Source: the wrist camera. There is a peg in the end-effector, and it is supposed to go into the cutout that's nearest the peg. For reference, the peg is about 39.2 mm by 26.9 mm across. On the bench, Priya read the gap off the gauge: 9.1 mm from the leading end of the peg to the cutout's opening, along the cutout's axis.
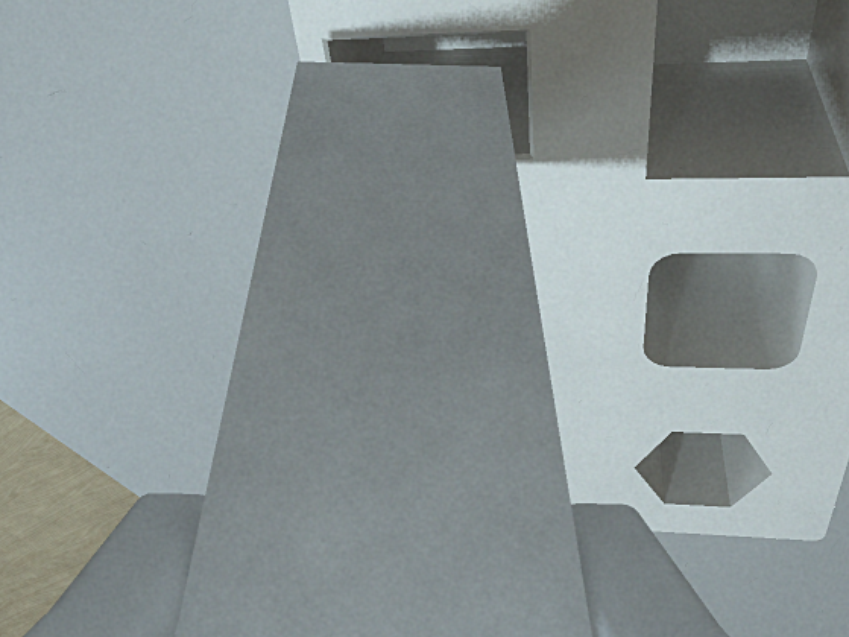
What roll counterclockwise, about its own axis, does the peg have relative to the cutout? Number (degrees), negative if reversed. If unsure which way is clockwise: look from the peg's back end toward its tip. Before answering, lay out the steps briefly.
Across its tip, its midline runs from [307, 120] to [488, 125]
Matched to the cutout, that would run from [308, 131] to [488, 113]
So it's rolled about 8° clockwise
Answer: -8
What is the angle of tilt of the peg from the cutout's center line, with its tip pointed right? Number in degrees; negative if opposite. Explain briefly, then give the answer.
Tip at [397, 122]
50 mm back along its center line: [393, 278]
If it were straight, that would be at [350, 282]
The difference has a component of 40.2 px right
At about 6.16 px/mm, that's 40.2 / 6.16 = 6.5 mm
Its back end leans asin(6.5 / 50) = 7° that way, so its tip points left
Answer: -7
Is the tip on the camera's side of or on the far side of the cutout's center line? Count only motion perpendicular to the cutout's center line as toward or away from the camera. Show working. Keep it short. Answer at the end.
Tip at [397, 122], cutout at [430, 100]
Gap along the axis ≈ 9.1 mm
Pushed straight in, it lands at [404, 100]
Its miss has a component of 6.7 px away from the camera
Scale that way ≈ 4.18 px/mm
Offset = 6.7 / 4.18 = 1.6 mm
Answer: Far side
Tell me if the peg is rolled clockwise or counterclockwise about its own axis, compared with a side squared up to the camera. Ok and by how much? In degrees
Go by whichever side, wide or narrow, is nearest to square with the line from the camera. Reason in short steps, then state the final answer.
Across its tip, its midline runs from [307, 120] to [488, 125]
Square to the camera, that would run from [307, 120] to [488, 125]
So it's rolled about 0°
Answer: 0°
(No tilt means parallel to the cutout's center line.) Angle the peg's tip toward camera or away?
toward
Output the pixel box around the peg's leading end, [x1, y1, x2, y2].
[304, 64, 493, 176]
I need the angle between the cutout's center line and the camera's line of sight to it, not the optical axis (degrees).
31°
